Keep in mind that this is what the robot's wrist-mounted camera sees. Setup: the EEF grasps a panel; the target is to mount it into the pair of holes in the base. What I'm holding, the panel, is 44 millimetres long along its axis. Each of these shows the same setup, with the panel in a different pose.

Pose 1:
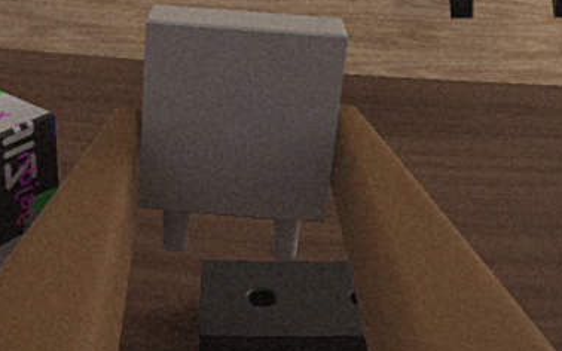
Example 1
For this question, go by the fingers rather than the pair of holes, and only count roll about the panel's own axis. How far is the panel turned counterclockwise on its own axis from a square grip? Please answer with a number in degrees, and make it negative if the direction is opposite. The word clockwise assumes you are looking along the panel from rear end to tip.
-3
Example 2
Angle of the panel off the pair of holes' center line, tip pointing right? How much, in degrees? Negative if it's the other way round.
-1
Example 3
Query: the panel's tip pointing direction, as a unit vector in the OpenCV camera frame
[-0.06, 0.96, 0.26]

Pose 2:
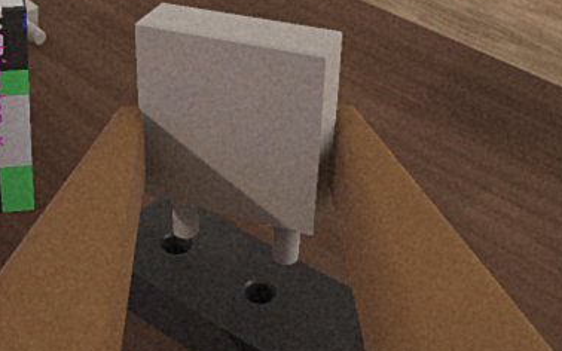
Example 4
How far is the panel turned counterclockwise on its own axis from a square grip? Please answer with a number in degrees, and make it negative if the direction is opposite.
-23
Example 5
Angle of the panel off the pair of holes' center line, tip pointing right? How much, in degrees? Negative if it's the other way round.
5
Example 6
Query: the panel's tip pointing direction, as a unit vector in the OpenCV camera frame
[0.00, 0.93, 0.37]

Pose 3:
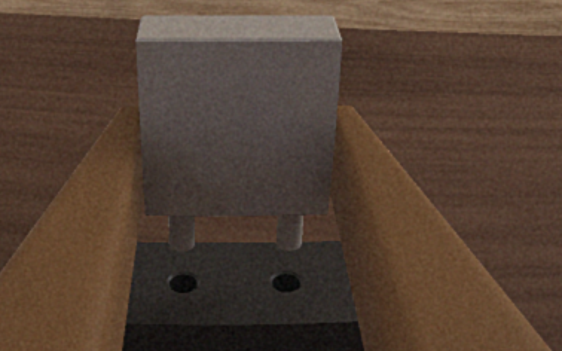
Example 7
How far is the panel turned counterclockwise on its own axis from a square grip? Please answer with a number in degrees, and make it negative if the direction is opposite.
0
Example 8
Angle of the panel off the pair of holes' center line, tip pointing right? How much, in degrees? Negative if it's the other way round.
0
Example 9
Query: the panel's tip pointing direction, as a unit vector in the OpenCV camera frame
[0.00, 0.93, 0.37]

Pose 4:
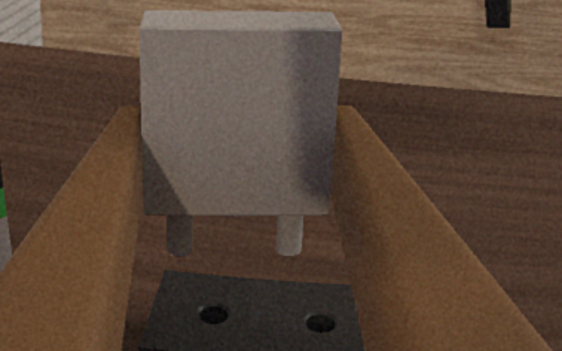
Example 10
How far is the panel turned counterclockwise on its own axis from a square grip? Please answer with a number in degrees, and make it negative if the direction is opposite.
1
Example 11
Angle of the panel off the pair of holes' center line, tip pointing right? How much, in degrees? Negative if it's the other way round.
0
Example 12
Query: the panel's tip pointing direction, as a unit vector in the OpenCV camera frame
[-0.01, 0.97, 0.26]

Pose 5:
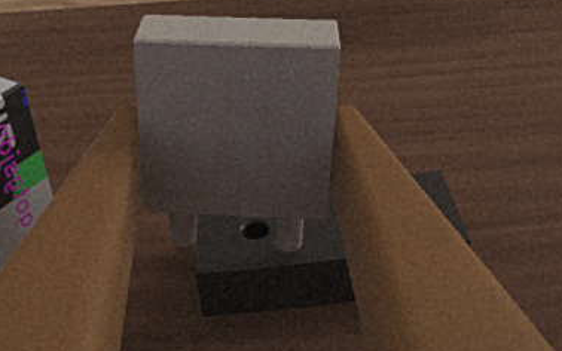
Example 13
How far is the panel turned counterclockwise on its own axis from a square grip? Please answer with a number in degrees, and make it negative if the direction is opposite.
-5
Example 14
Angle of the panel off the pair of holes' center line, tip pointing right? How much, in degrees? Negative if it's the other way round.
-7
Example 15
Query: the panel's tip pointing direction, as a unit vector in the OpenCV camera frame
[0.00, 0.92, 0.40]

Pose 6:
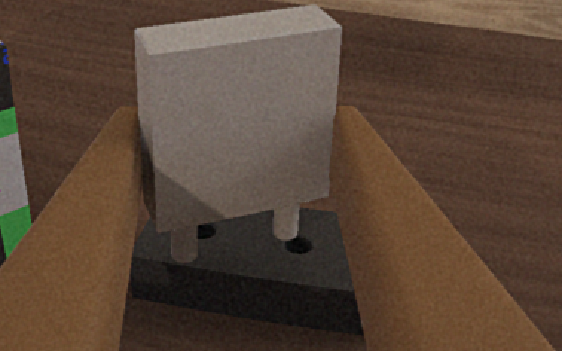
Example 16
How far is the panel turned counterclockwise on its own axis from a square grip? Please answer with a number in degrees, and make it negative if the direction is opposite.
19
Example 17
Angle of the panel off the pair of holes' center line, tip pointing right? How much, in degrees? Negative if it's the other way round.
0
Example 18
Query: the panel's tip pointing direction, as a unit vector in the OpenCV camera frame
[0.00, 0.93, 0.37]

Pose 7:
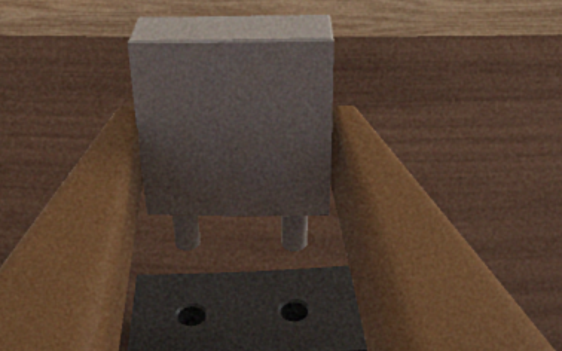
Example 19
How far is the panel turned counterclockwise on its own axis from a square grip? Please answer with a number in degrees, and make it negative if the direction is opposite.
-4
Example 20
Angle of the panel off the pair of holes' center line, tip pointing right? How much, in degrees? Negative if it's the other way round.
0
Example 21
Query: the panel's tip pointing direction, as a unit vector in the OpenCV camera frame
[0.05, 0.93, 0.37]

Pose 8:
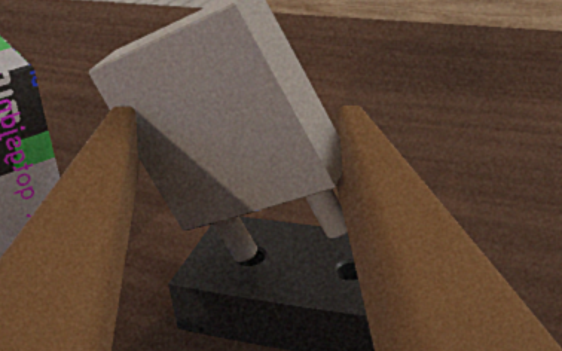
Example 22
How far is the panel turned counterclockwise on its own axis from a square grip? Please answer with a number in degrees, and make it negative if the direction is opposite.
-26
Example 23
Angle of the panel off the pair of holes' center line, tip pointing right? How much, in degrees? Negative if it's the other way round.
22
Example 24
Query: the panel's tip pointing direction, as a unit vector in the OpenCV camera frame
[0.48, 0.87, 0.10]
